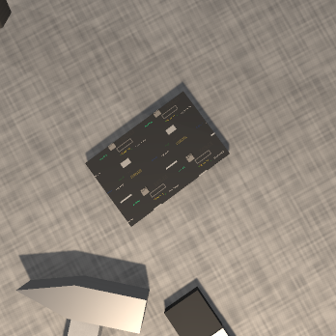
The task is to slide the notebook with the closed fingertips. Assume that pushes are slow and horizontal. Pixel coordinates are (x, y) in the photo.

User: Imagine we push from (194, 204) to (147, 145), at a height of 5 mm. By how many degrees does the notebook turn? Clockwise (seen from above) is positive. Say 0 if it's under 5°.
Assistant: 0
